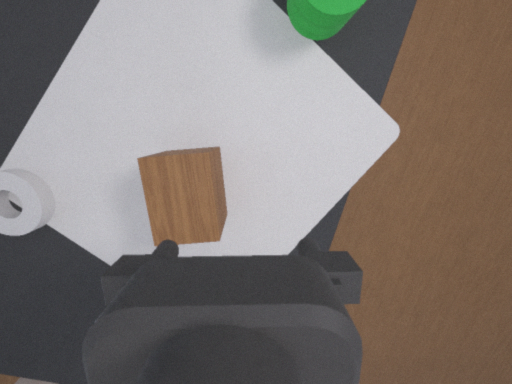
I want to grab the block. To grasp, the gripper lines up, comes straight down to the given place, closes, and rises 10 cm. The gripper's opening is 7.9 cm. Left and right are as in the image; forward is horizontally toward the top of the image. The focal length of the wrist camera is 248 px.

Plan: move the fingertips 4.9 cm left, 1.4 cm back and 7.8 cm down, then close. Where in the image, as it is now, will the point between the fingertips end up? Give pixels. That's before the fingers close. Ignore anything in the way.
(193, 224)

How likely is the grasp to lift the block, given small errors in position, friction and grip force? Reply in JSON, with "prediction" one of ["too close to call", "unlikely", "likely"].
{"prediction": "likely"}
